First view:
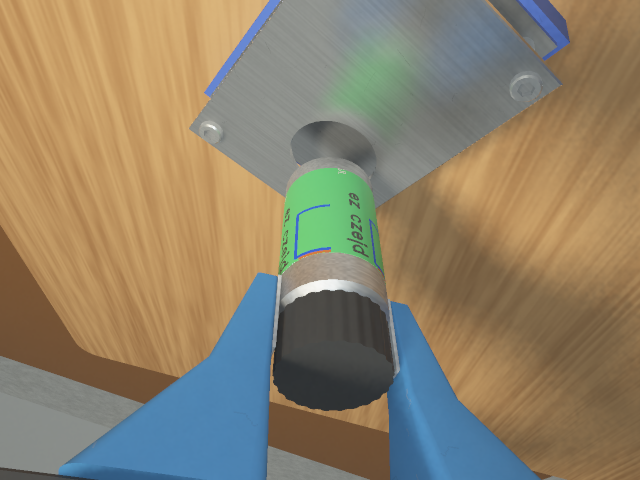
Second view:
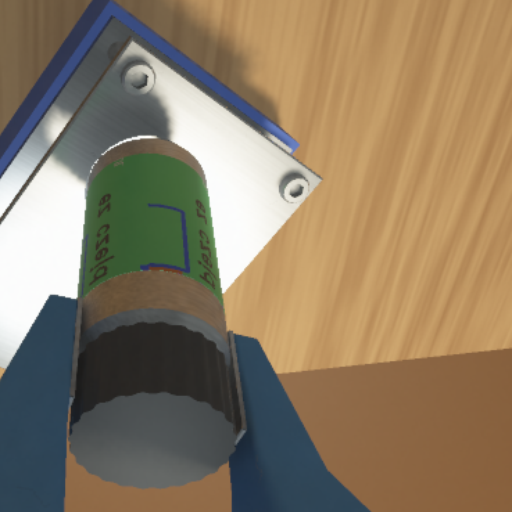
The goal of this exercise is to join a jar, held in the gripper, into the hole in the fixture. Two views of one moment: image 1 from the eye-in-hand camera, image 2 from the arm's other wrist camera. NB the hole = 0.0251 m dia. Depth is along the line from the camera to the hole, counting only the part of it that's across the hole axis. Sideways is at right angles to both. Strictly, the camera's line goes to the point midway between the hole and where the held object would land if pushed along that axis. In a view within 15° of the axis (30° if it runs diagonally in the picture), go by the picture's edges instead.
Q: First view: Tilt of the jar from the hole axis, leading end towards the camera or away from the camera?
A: away
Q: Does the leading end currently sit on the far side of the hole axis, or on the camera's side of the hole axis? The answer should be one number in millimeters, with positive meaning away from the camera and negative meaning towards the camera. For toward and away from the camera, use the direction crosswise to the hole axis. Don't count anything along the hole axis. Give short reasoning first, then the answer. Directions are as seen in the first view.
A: The first view: leading end at [329, 190], hole at [332, 158]
The second view: leading end at [147, 183], hole at [142, 190]
Let g be the gap along the axis, d the offset away from the first view's camera, and s the offset to the right in the first view
s ≈ 1.9 mm
In the first view it looks 8.7 mm out along the axis: 0.66 g + 0.75 d - 0.01 s = 8.7
In the second view it looks -0.7 mm out along the axis: 0.5 g - 0.68 d - 0.53 s = -0.7
Solving: g = 7.5 mm, d = 5.0 mm
=> 5.0
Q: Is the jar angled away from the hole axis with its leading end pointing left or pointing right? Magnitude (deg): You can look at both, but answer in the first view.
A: 11° left
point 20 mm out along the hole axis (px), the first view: [315, 207]
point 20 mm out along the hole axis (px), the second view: [166, 236]
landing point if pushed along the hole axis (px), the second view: [138, 168]
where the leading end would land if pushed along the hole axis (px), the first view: [334, 172]
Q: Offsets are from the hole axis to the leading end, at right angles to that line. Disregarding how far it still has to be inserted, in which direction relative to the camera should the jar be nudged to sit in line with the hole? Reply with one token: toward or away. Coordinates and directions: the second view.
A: away
